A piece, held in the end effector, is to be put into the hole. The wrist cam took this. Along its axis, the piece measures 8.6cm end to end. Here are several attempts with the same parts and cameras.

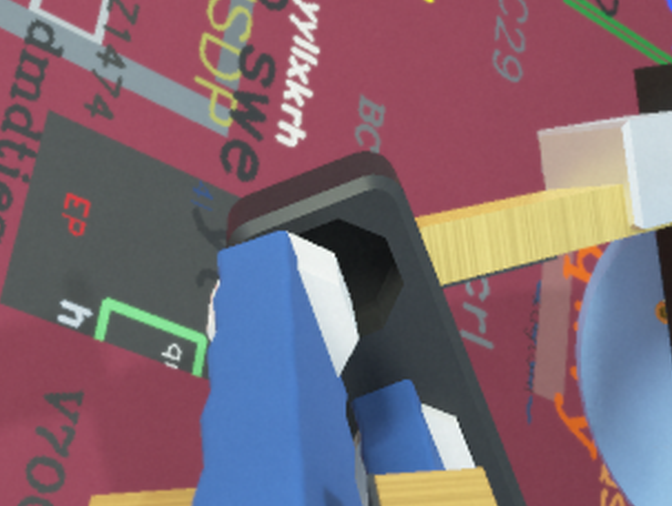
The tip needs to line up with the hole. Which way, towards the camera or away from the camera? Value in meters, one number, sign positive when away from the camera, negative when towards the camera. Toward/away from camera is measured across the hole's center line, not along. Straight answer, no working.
0.0027
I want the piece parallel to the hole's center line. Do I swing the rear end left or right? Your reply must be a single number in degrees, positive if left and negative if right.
-1
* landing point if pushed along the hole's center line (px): (279, 273)

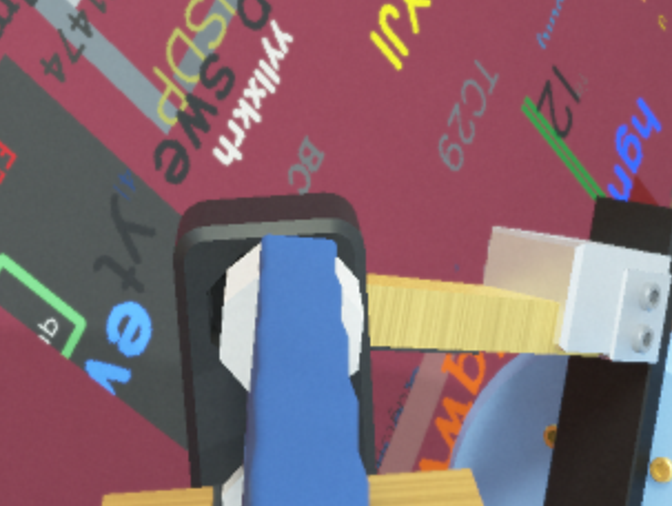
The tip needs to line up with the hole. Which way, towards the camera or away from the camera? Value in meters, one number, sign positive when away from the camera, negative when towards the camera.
0.0043
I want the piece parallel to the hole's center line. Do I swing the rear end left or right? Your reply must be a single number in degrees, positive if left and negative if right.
-1
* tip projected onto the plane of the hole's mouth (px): (289, 282)

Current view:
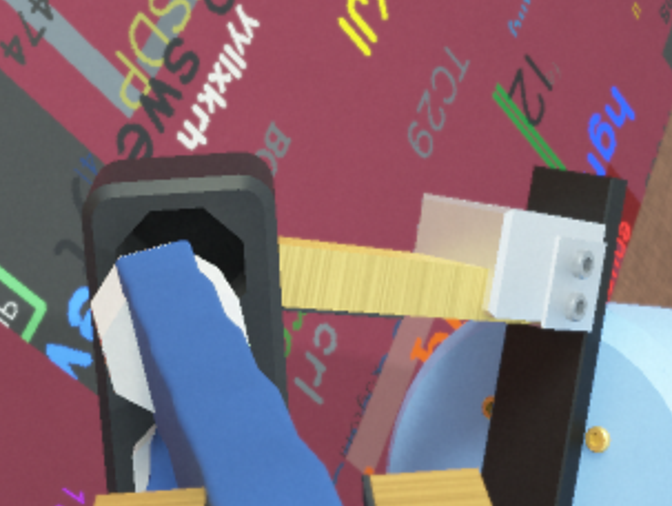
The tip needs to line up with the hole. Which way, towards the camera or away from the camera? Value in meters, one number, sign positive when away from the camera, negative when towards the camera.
-0.0029
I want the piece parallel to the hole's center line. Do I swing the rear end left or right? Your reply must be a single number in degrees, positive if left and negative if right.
11
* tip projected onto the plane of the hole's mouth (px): (163, 288)

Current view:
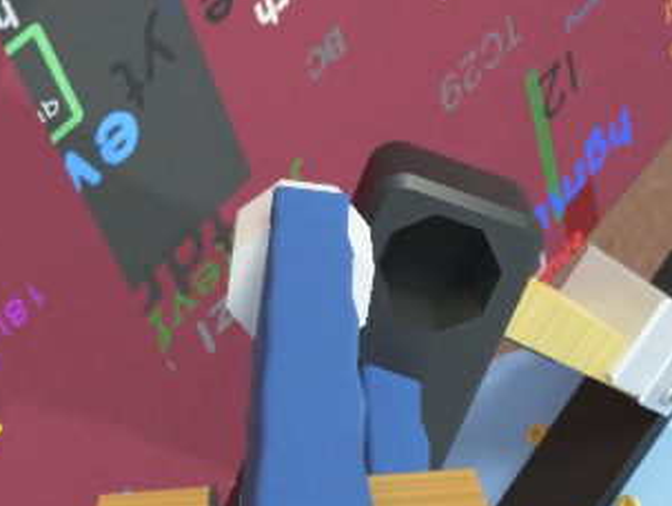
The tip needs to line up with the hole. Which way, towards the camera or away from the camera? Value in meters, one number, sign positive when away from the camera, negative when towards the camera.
0.0145
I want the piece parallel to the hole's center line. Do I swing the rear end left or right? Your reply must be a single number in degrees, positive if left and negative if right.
0
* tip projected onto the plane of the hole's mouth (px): (301, 195)
